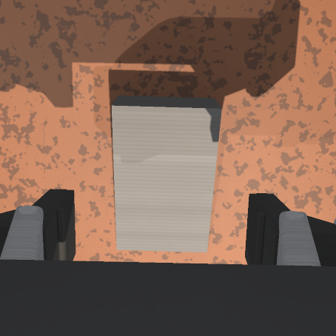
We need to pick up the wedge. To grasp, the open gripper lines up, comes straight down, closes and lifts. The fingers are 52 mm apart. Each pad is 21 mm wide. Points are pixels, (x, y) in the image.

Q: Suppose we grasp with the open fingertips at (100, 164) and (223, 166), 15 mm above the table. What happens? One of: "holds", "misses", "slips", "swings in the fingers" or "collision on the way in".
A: holds
